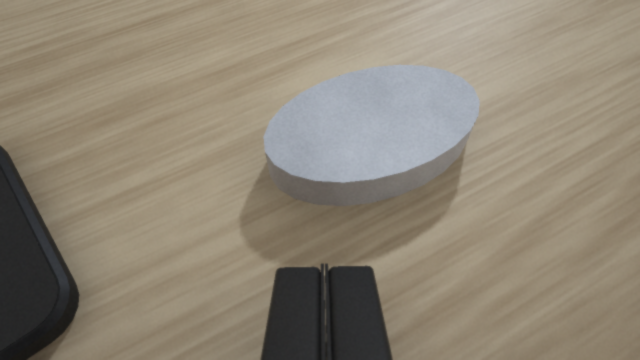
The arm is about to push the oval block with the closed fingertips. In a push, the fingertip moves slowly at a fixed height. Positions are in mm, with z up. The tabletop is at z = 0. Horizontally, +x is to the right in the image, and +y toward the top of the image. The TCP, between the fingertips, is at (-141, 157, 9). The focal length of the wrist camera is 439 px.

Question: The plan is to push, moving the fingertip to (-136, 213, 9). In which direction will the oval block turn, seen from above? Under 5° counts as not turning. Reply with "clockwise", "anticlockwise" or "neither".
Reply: clockwise

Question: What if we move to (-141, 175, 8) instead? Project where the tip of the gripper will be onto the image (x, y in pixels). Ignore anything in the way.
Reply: (324, 225)
